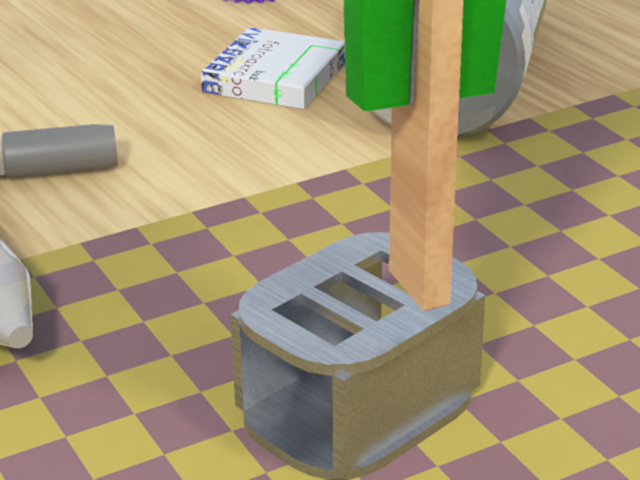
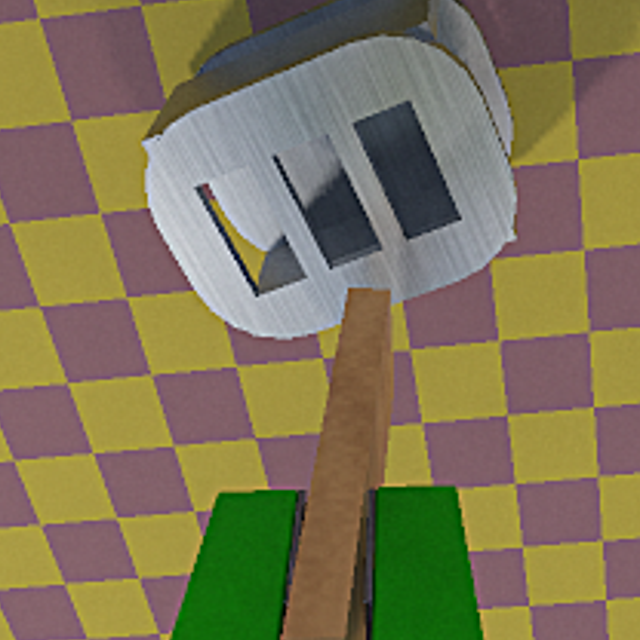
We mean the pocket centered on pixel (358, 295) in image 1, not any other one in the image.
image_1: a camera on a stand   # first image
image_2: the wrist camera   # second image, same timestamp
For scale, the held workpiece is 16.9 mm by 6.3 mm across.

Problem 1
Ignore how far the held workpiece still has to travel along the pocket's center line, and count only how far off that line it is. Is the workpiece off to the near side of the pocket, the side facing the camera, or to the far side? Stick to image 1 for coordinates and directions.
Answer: near
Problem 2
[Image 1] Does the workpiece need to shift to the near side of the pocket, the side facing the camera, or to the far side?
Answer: far
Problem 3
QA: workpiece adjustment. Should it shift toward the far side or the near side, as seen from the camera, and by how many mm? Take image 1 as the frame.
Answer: Far side, 12.6 mm
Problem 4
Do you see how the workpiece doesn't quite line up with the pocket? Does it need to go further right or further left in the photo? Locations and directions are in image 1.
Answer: It needs to go further left.
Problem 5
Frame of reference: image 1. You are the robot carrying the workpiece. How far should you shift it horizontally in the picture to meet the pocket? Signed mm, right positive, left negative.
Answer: -13.1 mm
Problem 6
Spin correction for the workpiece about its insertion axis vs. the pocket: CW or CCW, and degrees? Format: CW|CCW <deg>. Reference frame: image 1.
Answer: CCW 22
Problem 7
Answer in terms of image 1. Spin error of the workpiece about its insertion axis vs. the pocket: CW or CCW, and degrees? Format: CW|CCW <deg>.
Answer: CW 22
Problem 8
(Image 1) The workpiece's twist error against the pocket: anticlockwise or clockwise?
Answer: The twist error is clockwise.
